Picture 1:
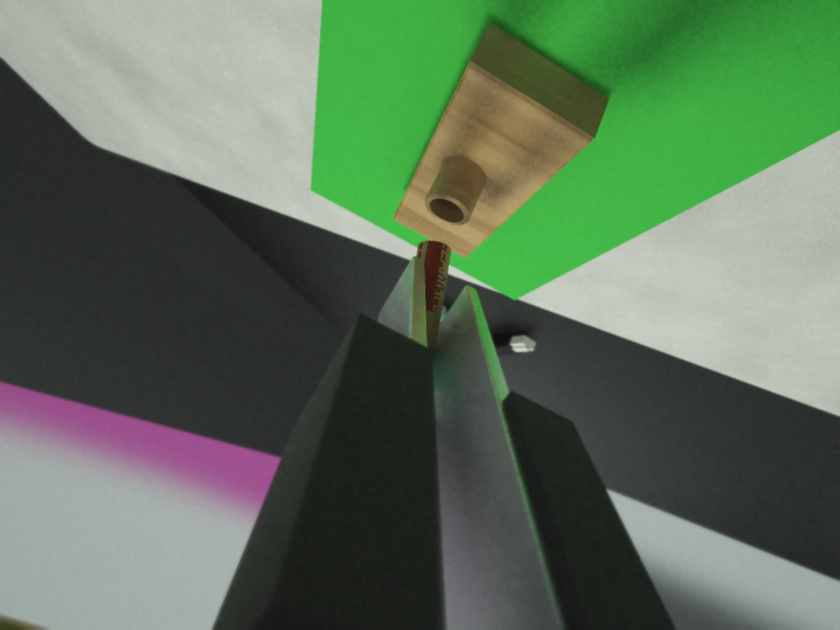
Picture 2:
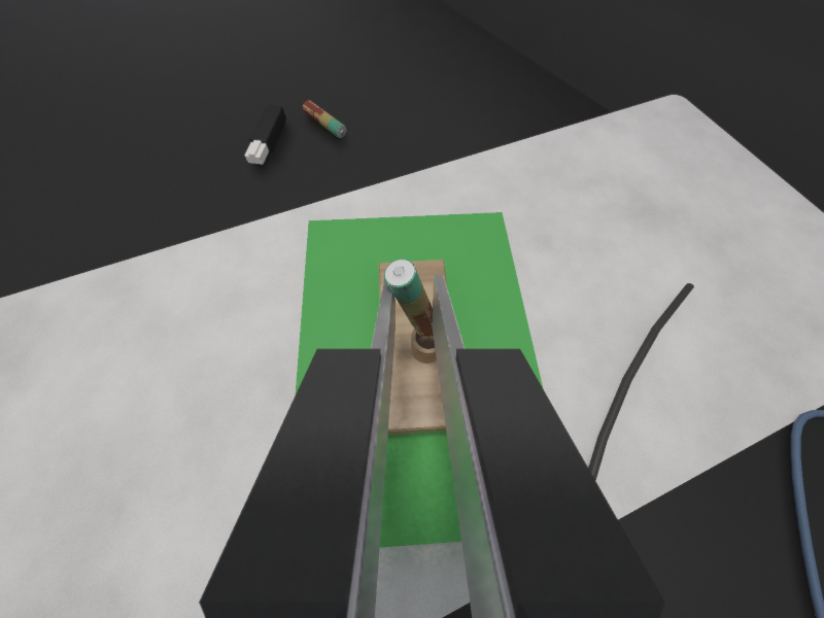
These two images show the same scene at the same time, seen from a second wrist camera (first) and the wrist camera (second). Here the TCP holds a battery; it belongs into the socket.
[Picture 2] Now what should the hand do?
Tilt the battery's tail end 14° right and 3° farther from the camera, pivoting on its leading end. Shift the battery 2 mm right. Then slide it straight in.
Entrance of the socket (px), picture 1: (446, 211)
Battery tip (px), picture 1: (434, 247)
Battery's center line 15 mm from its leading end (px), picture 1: (427, 292)
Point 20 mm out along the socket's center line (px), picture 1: (422, 262)
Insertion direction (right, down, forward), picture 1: [0.39, -0.87, 0.31]
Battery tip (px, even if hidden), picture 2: (426, 325)
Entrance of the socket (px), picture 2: (428, 336)
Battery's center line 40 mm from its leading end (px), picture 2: (402, 278)
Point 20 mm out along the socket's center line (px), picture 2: (431, 318)
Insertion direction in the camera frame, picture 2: [-0.01, 0.44, 0.90]
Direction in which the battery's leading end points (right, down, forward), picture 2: [0.24, 0.42, 0.88]
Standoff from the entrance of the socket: 13 mm
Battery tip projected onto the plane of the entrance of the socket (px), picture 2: (424, 336)
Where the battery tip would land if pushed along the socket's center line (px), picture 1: (450, 213)
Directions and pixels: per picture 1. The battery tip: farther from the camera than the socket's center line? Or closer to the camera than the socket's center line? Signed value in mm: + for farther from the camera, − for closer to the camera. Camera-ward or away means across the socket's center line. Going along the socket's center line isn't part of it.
0
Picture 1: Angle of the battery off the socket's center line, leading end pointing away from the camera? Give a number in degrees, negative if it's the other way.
-2
